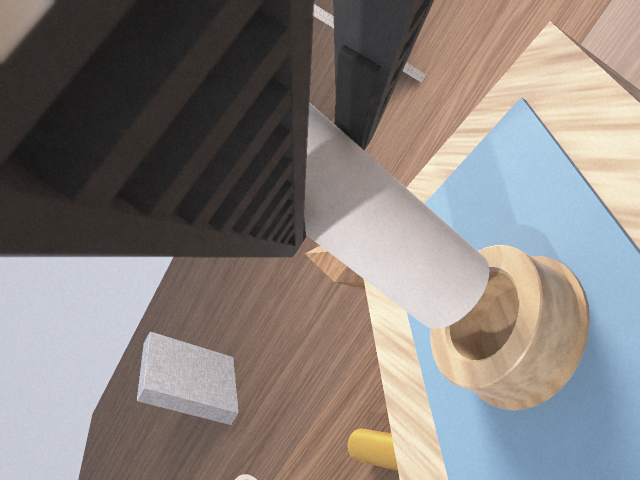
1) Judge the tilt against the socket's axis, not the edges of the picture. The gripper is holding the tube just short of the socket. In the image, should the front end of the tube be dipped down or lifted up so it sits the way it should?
up
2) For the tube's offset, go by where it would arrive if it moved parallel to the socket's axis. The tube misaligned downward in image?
No
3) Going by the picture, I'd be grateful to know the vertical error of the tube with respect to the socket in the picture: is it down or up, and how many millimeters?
Up, 3.2 mm
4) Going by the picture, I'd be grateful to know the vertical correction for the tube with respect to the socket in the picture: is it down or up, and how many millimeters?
Down, 3.2 mm
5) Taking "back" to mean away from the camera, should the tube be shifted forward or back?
forward
